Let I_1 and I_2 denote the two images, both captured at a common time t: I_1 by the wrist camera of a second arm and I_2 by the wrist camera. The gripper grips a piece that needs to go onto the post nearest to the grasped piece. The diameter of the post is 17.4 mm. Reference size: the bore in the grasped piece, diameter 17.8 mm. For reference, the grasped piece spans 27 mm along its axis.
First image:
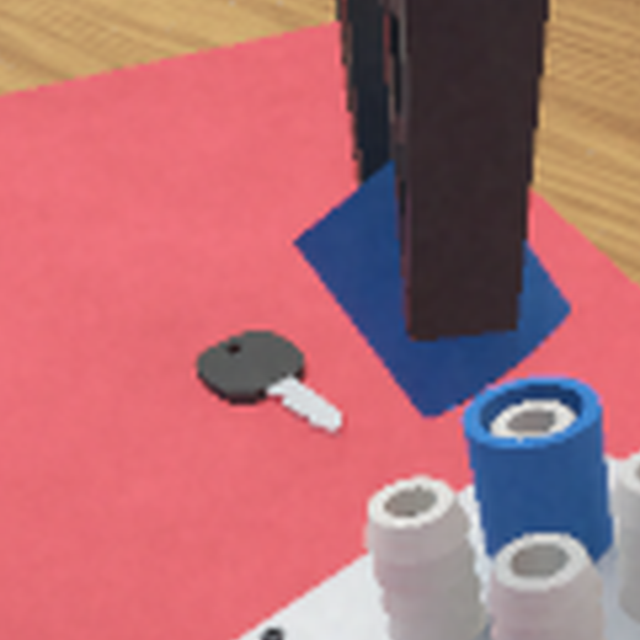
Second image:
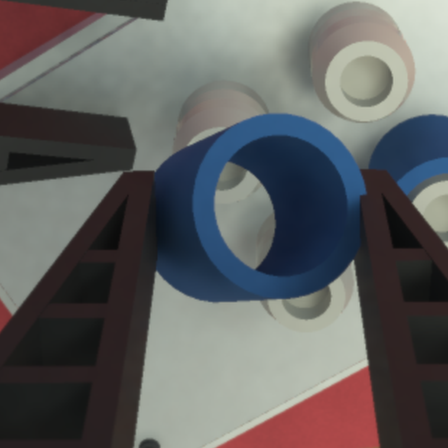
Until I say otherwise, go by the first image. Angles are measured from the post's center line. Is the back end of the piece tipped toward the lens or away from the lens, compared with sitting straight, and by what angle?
Away from the lens, 17°
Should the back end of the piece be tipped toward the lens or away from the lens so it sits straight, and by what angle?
Toward the lens, 17°
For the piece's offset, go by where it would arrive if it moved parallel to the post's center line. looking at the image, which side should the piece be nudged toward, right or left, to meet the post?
right
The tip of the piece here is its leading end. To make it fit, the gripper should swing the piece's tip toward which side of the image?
Left
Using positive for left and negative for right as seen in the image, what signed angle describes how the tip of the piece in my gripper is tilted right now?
-27°
